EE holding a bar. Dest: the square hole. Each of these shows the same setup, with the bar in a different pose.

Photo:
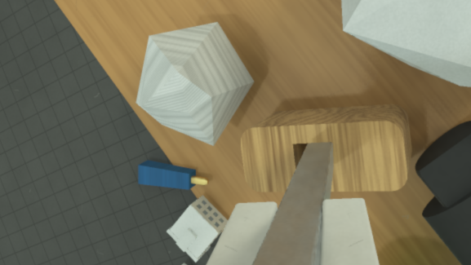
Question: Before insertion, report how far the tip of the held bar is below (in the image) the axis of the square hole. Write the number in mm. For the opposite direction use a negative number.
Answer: -2.1
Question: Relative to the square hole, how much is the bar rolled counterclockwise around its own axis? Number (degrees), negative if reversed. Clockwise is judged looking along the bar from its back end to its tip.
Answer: -3
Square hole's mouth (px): [306, 156]

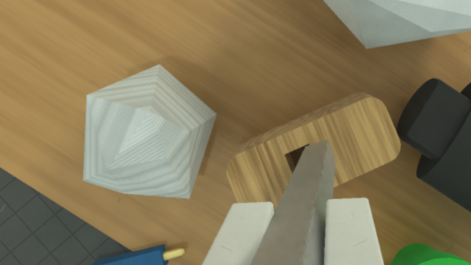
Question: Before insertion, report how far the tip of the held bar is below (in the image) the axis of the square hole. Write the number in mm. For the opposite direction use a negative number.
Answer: -2.9
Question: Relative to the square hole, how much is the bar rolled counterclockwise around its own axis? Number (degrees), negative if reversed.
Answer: -5
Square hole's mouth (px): [301, 161]

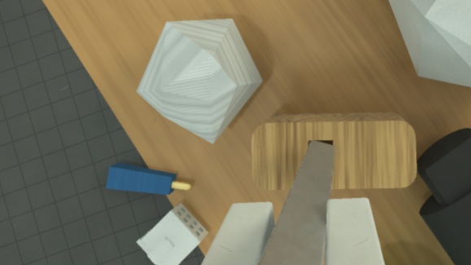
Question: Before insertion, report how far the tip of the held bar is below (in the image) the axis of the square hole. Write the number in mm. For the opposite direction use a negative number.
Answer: -1.3
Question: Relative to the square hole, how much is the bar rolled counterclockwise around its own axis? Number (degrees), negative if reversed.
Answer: -16
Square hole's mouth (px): [320, 153]

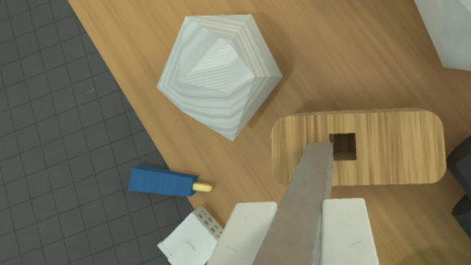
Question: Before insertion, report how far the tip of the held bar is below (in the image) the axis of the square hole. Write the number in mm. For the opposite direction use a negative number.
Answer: 3.0
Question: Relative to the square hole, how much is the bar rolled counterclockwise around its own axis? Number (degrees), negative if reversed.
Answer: 0
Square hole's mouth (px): [342, 146]

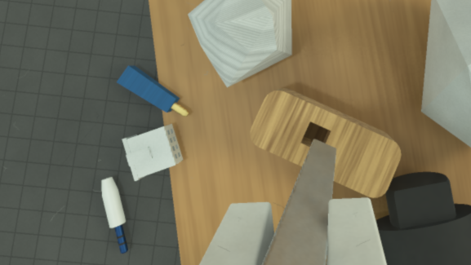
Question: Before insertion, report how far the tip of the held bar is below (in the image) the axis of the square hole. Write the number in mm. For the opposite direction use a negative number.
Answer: 2.9
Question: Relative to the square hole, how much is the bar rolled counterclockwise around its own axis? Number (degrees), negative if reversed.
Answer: 1
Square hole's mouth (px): [315, 136]
